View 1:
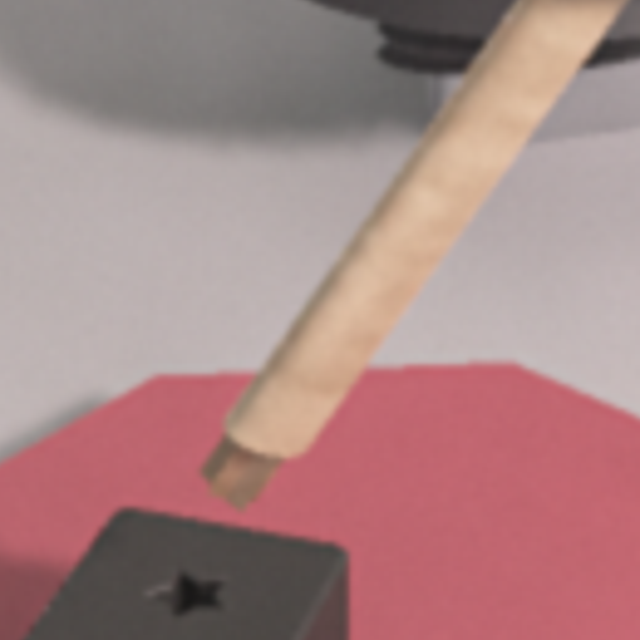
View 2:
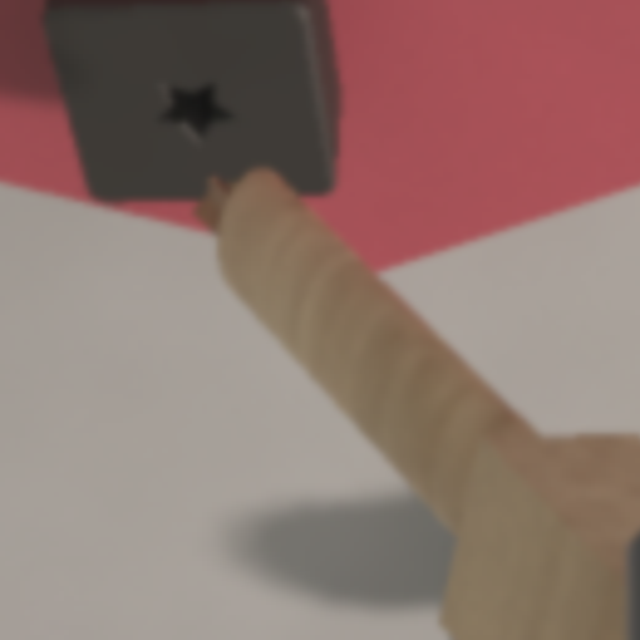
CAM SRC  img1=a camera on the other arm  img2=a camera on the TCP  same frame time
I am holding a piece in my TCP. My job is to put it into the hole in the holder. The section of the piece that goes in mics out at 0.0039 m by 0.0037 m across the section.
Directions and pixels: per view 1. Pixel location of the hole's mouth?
(189, 593)

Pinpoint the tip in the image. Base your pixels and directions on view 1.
(225, 491)

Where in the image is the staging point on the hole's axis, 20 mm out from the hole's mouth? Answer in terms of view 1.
(181, 314)

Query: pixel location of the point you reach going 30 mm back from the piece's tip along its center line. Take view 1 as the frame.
(505, 95)

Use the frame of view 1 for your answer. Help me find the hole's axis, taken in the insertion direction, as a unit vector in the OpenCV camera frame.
[-0.09, 0.85, 0.51]

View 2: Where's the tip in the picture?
(223, 201)

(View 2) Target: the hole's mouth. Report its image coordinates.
(193, 110)

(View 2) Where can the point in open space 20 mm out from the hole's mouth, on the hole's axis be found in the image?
(167, 358)

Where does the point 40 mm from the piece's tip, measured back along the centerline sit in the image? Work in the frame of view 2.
(529, 519)

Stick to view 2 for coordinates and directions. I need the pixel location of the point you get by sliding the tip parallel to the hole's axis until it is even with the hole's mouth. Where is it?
(232, 107)

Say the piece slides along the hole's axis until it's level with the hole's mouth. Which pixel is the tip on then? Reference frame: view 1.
(227, 598)

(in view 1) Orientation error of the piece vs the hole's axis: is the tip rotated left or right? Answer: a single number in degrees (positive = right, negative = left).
-33

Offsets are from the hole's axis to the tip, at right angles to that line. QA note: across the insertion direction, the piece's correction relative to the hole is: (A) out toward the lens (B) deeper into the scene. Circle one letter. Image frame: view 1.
B

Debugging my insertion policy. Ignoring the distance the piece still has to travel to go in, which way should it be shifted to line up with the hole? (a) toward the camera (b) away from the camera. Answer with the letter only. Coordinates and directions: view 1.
b

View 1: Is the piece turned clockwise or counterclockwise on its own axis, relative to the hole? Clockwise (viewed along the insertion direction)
Clockwise

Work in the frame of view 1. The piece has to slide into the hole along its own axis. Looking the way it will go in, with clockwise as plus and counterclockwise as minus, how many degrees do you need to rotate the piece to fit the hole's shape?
-22°

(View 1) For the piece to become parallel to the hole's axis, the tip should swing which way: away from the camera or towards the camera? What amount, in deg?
Away, 6 deg

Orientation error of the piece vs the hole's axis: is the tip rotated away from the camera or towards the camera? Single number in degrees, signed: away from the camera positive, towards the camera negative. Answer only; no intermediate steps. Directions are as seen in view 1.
-6

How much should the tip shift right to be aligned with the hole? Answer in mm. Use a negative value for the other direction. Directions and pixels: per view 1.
-2.3

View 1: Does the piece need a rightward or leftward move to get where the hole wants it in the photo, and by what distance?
Leftward, 2.3 mm

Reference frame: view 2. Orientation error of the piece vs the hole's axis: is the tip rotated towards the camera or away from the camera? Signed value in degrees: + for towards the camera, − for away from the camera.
-25

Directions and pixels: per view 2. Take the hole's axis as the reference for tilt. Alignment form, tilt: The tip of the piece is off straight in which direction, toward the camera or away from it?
The tip is off straight by 25° away from the camera.
